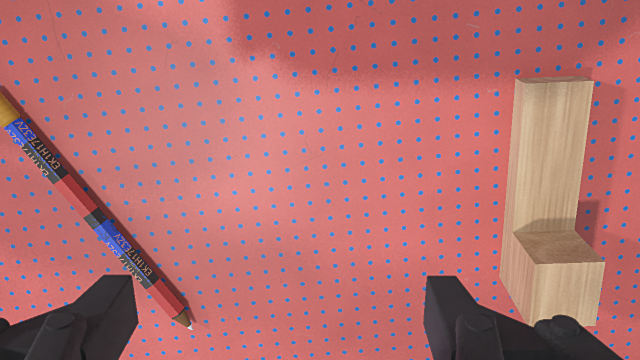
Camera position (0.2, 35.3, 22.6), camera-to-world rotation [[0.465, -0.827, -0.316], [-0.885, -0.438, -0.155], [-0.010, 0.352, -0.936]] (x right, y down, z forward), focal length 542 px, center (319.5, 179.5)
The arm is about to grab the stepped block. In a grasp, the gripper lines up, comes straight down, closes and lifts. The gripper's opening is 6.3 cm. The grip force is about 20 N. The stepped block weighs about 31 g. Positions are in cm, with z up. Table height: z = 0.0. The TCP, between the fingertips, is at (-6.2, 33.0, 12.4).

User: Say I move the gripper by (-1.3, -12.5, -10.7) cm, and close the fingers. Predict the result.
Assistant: It's held firmly, and lifts cleanly.

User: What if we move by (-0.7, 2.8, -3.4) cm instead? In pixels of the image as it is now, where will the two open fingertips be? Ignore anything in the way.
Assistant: (71, 207) and (301, 208)
